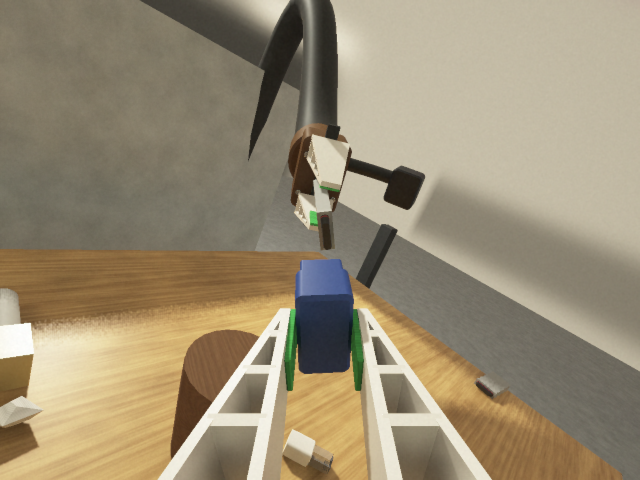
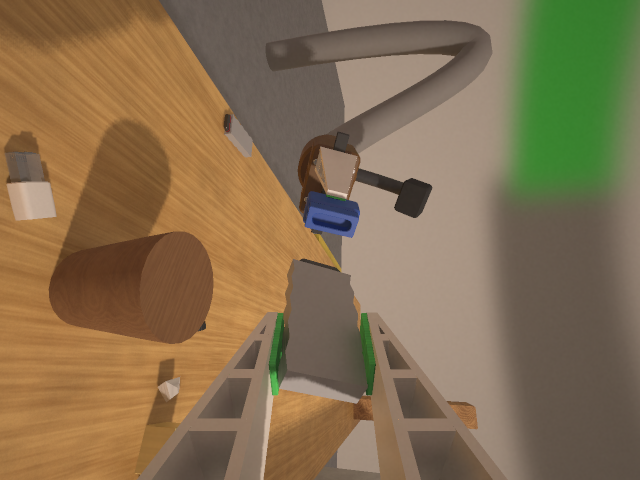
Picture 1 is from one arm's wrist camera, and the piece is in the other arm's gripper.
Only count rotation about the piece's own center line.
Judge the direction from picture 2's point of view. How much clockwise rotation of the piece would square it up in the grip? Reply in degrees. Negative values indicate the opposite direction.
-20
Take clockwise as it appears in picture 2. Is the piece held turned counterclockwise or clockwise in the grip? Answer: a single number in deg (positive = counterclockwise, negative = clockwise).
-20
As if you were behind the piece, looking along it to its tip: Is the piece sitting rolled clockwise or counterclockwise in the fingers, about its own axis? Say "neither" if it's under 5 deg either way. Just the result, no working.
clockwise
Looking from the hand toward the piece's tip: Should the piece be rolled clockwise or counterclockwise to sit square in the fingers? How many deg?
counterclockwise, 20 deg
